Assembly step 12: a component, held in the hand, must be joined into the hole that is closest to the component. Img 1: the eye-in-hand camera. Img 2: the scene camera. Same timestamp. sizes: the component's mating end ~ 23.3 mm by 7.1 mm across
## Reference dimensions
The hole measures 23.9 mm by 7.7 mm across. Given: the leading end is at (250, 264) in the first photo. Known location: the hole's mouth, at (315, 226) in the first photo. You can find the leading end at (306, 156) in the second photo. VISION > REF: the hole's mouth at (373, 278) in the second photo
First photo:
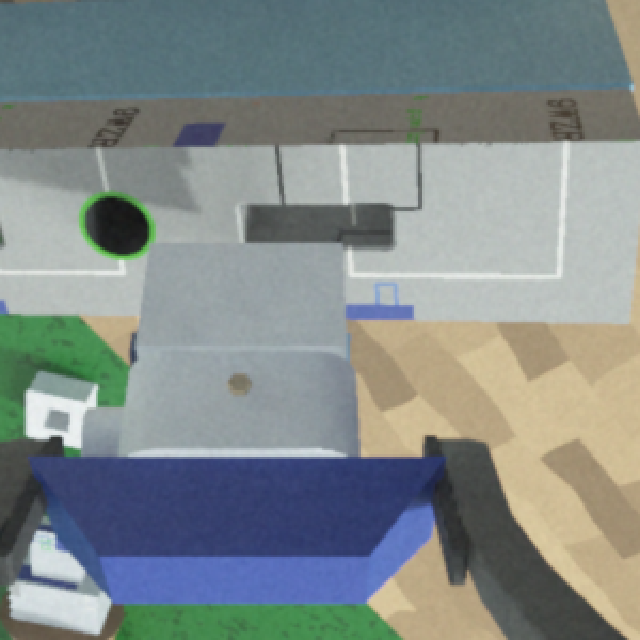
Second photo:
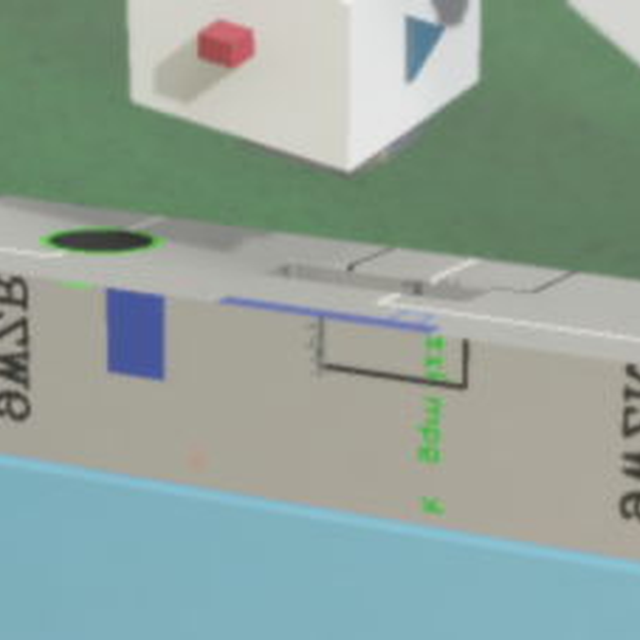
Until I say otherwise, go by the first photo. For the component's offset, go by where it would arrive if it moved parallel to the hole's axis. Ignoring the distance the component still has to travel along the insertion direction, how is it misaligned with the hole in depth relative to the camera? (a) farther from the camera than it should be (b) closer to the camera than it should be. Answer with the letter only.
a
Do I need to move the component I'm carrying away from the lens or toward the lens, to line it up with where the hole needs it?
I need to move it toward the lens.
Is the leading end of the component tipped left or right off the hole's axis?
Left
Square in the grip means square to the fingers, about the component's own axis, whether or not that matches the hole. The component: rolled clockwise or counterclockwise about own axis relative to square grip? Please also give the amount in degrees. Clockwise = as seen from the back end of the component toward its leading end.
0°
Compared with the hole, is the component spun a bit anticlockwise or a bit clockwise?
clockwise
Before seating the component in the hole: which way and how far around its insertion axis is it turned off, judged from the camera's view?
clockwise 6°
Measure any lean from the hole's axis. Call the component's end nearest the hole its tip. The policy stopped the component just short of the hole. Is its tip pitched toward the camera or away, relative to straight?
Its tip is pitched toward the camera.
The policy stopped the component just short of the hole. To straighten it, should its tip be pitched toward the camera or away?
Its tip should be pitched away from the camera.
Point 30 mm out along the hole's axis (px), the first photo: (285, 339)
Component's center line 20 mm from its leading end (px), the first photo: (246, 372)
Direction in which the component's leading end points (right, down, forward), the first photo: [0.00, -0.72, 0.69]
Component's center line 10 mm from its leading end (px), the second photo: (306, 67)
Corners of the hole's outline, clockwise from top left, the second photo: (253, 271), (289, 257), (495, 286), (462, 301)
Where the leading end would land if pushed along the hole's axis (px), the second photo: (305, 268)
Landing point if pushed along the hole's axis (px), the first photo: (264, 224)
